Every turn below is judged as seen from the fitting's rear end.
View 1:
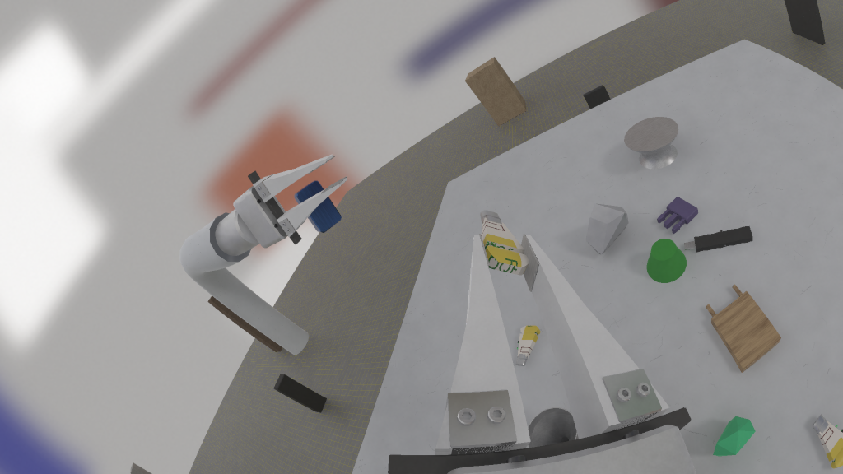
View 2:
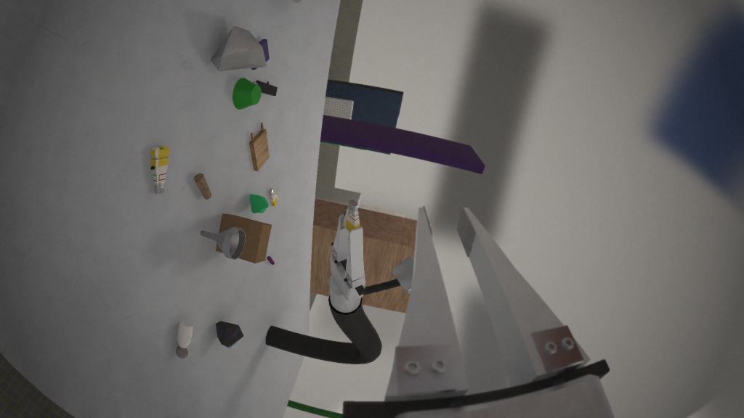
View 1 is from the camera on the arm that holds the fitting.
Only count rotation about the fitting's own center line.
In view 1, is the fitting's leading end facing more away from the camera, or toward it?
away

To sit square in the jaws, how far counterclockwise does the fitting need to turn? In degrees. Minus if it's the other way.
16

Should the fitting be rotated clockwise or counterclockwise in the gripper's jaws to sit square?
counterclockwise
